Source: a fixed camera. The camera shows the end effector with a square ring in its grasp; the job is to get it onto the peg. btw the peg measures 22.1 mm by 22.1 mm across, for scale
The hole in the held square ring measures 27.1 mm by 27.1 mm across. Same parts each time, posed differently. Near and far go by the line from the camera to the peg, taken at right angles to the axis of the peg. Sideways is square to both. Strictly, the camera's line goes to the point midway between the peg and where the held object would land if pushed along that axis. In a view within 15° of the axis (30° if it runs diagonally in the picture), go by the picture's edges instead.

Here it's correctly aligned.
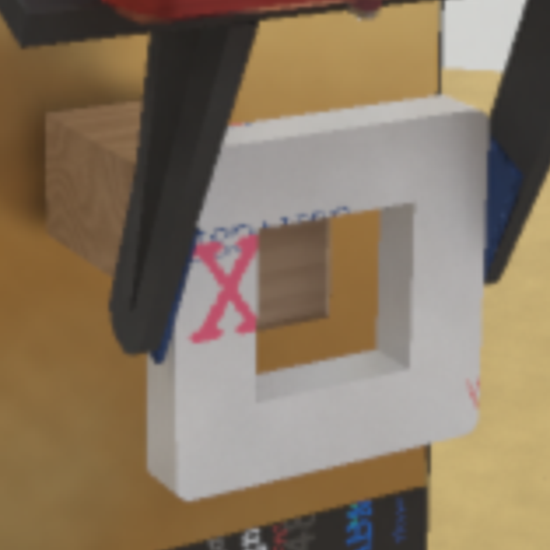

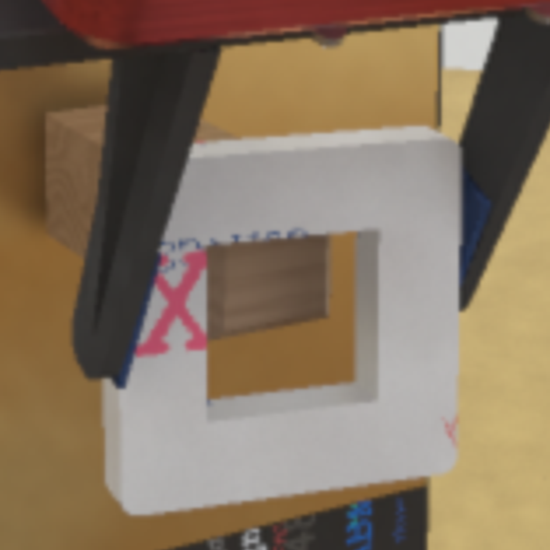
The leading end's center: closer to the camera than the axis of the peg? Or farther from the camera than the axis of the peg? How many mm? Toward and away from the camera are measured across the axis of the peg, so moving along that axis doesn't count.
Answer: closer, 1 mm
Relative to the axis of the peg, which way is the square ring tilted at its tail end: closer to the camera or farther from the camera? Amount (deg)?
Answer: closer, 11.0°
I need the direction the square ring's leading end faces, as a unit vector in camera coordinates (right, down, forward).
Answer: [-0.39, -0.19, 0.90]
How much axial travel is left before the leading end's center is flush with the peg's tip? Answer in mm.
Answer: 7 mm

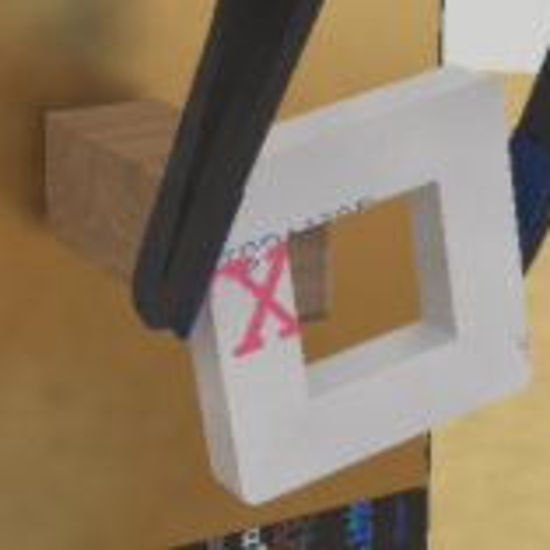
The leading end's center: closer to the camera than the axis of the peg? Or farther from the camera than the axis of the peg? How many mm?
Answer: farther, 3 mm
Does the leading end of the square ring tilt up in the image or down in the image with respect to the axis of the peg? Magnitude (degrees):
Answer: up, 0.1°
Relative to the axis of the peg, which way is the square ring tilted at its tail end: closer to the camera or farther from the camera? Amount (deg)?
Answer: farther, 0.9°
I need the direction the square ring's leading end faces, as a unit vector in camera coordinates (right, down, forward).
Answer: [-0.57, -0.25, 0.79]
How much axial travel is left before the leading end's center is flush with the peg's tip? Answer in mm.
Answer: 10 mm

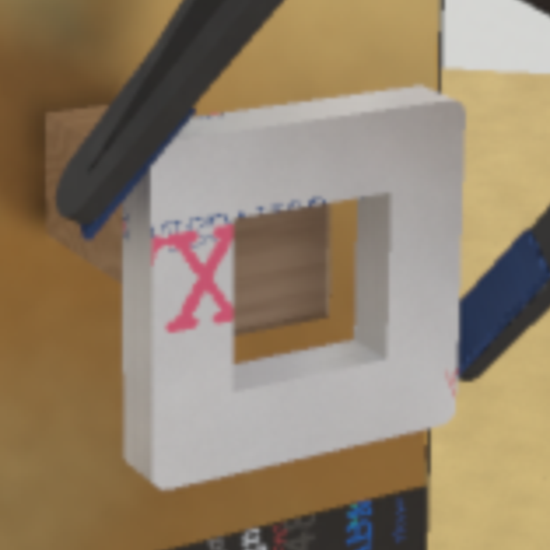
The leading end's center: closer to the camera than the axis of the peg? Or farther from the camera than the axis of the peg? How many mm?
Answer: closer, 2 mm
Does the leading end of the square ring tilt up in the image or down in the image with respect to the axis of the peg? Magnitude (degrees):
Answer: 0.0°
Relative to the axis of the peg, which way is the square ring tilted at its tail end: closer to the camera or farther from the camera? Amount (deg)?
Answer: 0.0°
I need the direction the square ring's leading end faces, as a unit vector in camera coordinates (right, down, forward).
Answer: [-0.56, -0.24, 0.80]
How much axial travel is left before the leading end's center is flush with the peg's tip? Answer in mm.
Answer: 5 mm

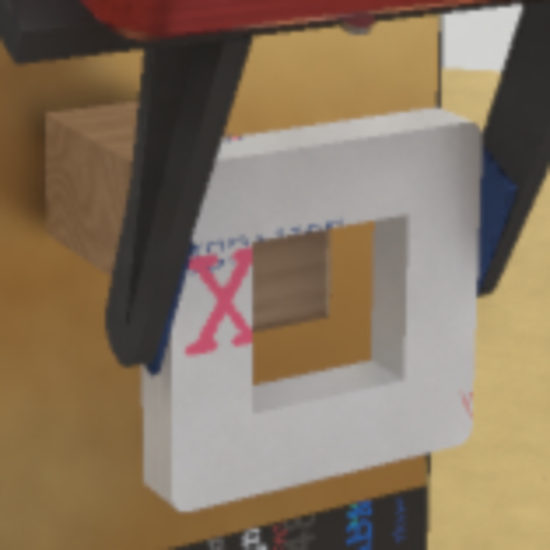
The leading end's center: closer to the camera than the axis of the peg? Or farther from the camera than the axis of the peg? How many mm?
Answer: farther, 1 mm
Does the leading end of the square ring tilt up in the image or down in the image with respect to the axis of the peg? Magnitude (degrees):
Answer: down, 0.2°
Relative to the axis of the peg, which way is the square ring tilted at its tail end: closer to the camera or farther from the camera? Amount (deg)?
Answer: farther, 0.2°
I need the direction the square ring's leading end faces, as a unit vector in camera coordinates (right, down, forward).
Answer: [-0.56, -0.24, 0.79]
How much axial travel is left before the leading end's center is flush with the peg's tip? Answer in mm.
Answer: 7 mm

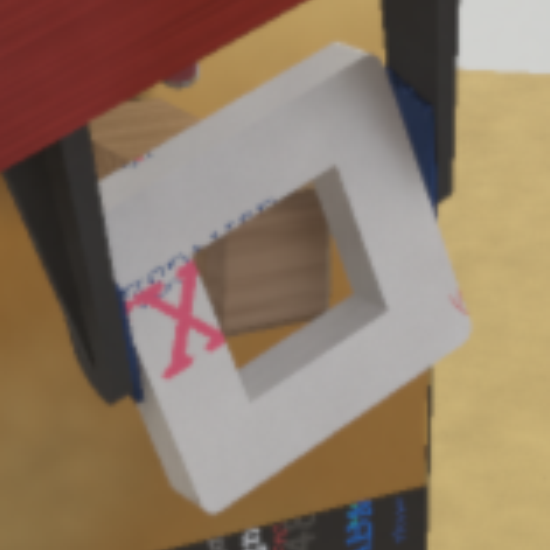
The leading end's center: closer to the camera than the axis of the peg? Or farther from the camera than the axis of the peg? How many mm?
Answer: closer, 4 mm
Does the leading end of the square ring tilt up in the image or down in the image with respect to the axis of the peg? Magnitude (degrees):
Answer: down, 2.4°
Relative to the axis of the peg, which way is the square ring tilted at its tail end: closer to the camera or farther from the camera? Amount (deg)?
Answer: farther, 1.2°
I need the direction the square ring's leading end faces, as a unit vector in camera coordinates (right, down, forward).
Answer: [-0.59, -0.21, 0.78]
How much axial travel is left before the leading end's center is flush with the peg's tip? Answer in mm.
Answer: 2 mm

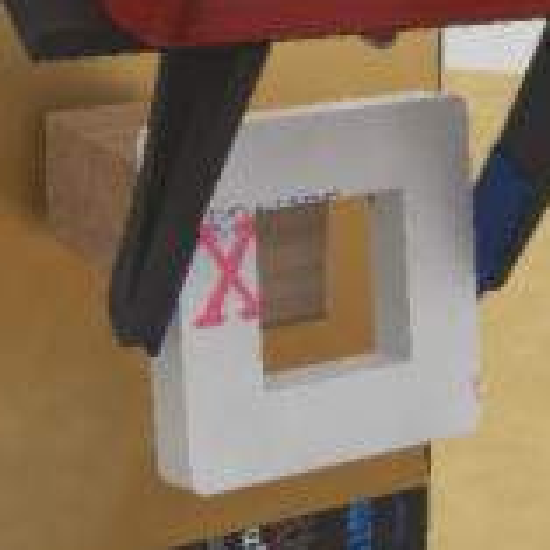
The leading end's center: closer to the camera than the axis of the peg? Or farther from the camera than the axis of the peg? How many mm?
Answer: 0 mm
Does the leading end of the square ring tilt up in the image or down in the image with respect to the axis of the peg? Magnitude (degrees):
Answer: down, 10.1°
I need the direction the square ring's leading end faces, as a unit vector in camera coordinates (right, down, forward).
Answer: [-0.61, -0.06, 0.79]
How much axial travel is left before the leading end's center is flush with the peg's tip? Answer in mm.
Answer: 7 mm
